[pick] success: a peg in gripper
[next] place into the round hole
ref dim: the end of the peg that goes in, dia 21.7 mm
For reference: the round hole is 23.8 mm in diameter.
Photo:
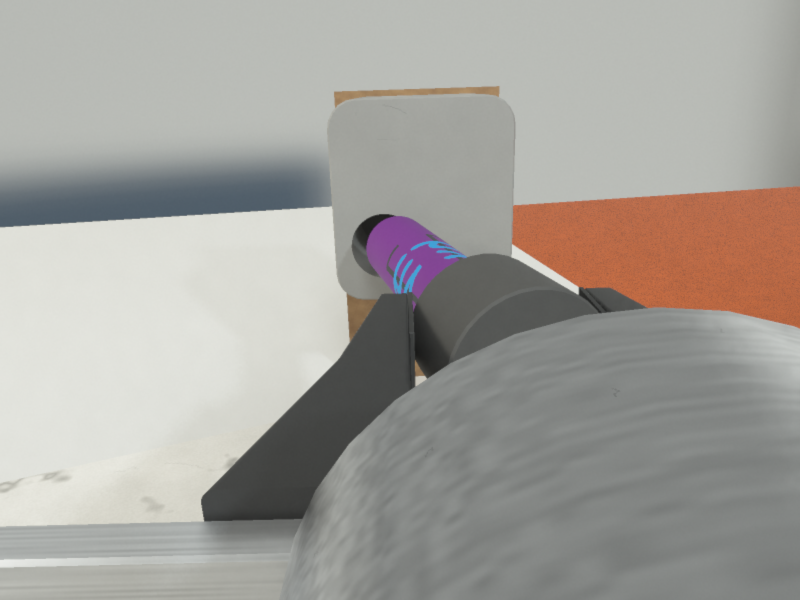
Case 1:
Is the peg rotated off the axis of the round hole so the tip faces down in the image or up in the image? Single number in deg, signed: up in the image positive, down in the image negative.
-0.5
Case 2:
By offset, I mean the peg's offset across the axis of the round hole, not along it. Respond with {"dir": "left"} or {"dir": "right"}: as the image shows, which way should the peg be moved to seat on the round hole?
{"dir": "left"}
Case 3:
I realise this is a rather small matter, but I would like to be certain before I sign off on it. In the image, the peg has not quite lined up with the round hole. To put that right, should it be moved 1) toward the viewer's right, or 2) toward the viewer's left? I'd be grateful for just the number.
2
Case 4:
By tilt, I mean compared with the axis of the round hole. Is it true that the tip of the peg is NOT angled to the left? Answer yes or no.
no
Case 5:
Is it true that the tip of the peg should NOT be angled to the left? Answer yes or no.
yes
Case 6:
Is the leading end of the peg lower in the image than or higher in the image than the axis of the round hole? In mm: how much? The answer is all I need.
higher, 2.6 mm
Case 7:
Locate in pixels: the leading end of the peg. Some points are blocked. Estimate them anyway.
(396, 246)
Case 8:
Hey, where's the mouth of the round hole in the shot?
(384, 246)
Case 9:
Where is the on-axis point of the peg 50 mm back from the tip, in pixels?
(441, 288)
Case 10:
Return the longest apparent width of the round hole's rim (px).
66 px
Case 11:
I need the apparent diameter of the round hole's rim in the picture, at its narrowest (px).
63 px
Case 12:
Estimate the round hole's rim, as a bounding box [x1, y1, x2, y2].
[351, 213, 417, 277]
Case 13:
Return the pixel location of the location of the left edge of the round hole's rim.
(351, 246)
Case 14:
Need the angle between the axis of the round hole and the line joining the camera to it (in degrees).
14.1°
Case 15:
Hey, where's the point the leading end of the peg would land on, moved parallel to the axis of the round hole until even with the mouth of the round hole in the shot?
(396, 239)
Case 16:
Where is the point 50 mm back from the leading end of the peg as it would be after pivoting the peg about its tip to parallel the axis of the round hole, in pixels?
(394, 291)
